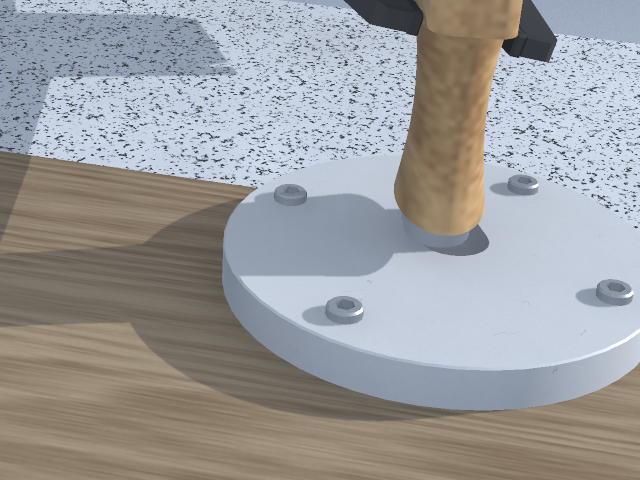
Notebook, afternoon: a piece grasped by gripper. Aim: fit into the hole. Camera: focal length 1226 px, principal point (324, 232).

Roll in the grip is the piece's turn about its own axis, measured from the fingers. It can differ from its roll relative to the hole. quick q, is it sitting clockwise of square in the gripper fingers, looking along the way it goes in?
yes

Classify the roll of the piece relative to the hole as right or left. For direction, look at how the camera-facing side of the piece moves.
left

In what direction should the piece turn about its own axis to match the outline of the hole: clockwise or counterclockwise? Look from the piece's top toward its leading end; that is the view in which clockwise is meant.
counterclockwise

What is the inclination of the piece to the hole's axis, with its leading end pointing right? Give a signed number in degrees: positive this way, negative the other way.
0

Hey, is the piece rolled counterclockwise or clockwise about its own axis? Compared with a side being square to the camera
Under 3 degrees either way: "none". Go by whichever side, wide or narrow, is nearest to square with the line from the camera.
counterclockwise

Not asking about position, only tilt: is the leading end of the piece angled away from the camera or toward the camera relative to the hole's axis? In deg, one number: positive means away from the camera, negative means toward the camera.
0

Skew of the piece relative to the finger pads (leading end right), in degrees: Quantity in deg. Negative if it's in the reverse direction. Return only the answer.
12
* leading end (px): (434, 226)
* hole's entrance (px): (448, 231)
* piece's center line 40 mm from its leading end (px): (460, 17)
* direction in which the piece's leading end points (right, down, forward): [-0.07, 0.88, 0.46]

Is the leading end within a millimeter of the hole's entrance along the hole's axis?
yes
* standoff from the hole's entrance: 0.4 mm
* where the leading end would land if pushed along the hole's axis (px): (434, 228)
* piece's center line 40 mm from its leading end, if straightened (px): (460, 17)
